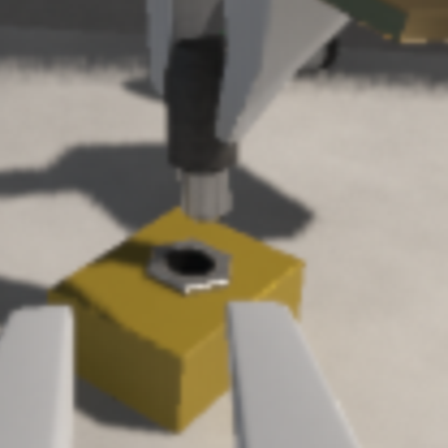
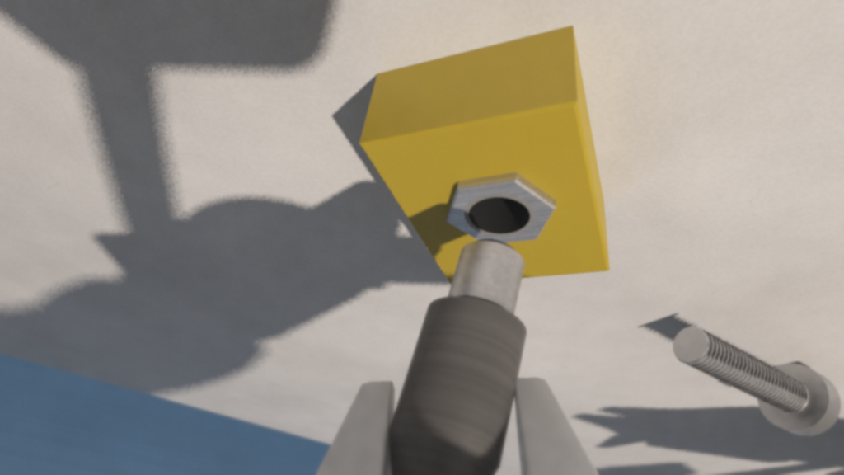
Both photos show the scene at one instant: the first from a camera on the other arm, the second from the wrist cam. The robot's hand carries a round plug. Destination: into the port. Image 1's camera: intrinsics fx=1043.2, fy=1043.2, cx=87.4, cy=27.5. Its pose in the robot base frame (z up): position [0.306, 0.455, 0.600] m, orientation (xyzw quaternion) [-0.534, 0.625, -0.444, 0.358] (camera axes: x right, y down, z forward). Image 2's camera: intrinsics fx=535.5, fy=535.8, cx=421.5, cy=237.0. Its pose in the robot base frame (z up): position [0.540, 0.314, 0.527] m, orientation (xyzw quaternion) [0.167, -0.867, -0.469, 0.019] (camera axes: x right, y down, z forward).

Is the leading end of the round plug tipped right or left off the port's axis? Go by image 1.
right
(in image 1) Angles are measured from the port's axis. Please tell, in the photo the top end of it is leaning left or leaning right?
left
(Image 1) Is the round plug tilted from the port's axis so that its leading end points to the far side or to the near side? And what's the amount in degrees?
near side, 7°
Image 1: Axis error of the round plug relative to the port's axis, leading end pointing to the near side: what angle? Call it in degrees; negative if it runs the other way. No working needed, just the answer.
7
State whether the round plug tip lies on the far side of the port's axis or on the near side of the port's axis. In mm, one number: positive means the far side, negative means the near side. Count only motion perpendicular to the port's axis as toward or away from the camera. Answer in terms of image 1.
3.1
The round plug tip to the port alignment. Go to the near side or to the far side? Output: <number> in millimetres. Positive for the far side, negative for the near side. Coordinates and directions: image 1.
-3.1
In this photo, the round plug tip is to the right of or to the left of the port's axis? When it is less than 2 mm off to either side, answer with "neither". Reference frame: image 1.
right
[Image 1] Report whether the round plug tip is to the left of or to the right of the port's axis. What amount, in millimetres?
right, 2.9 mm
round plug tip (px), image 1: (205, 215)
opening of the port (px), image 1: (190, 262)
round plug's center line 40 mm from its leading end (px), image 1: (198, 49)
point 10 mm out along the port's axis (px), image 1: (192, 225)
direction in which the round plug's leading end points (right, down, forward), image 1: [0.07, 0.97, 0.22]
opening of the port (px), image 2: (499, 216)
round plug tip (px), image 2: (494, 251)
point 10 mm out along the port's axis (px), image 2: (496, 259)
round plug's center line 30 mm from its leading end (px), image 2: (451, 419)
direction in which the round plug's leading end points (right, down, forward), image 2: [0.28, -0.80, 0.52]
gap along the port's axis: 11.1 mm
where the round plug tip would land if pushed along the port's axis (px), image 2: (497, 202)
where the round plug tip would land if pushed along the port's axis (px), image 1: (202, 256)
